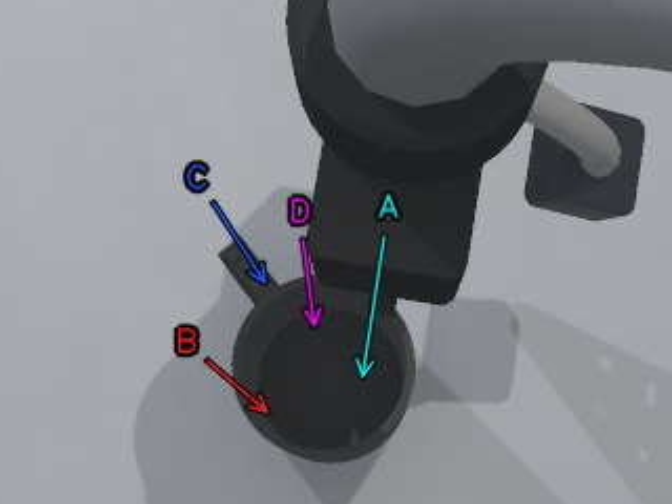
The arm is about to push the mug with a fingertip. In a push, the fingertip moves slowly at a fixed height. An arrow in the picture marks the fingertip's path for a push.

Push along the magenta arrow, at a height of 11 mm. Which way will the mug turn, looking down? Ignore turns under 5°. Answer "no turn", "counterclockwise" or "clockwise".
no turn
